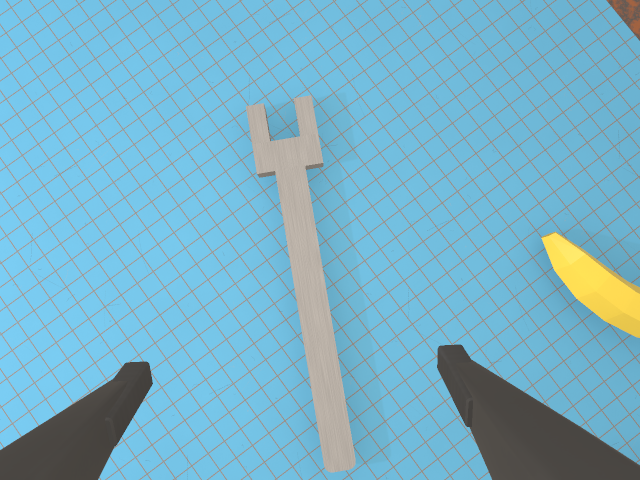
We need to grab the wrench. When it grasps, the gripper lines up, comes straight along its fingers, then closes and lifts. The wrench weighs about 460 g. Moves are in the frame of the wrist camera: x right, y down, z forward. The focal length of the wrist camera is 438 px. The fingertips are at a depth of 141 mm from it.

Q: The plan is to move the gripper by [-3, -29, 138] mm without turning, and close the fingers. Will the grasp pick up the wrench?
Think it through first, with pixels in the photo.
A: Open fingertips: [229, 262] and [374, 254]
Their height above the table: 7 mm
Way in: clear.
The fingers overlap it by 6 mm from their tips.
Width at the pads: 20 mm
Once gripped, the pads press on it about 5° from head-on.
Weight: about 460 g
Center of mass: [306, 263]
The pads can hold that.
Answer: Yes

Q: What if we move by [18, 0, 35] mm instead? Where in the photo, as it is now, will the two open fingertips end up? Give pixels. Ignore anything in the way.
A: [230, 346] and [459, 334]

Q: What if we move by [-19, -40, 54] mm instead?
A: [155, 245] and [361, 234]

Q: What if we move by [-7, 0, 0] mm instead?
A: [131, 372] and [416, 357]

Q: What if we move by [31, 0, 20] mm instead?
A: [257, 356] and [507, 343]
